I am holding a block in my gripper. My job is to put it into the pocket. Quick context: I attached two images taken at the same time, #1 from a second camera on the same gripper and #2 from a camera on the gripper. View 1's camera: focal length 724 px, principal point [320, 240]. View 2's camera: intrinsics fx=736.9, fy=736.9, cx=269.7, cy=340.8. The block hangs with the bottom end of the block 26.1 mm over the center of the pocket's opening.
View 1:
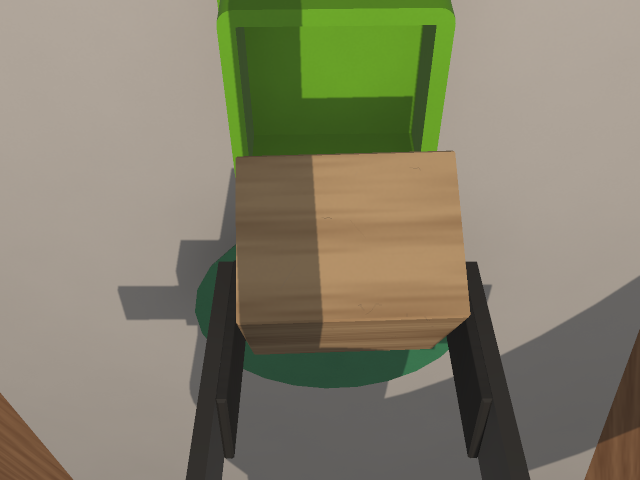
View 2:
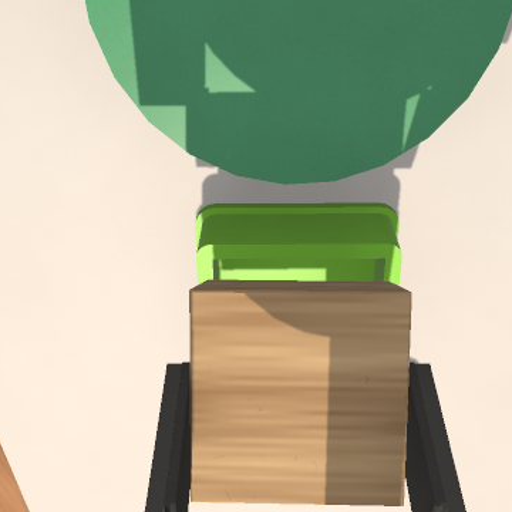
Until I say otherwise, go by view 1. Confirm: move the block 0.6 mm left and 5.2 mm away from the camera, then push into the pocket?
Not yet. That move goes the wrong way. Swing the block's rear end 26.3 deg toward the camera, pivoting on its leading end. Shift the block 0.6 mm left and 5.2 mm toward the camera. Then guide it straight in.
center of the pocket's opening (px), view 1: [335, 107]
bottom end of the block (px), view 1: [341, 190]
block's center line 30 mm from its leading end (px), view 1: [346, 312]
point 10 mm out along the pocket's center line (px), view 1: [336, 131]
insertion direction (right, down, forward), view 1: [-0.01, -0.74, 0.68]
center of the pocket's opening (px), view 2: [297, 330]
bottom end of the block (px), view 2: [297, 369]
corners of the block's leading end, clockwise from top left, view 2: [208, 279], [389, 281], [383, 457], [208, 454]
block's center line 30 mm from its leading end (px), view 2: [298, 394]
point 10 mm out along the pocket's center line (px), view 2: [298, 350]
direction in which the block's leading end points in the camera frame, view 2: [0.03, -0.14, 0.99]
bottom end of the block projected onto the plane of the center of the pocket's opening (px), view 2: [295, 316]
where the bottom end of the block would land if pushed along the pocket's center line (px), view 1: [338, 123]
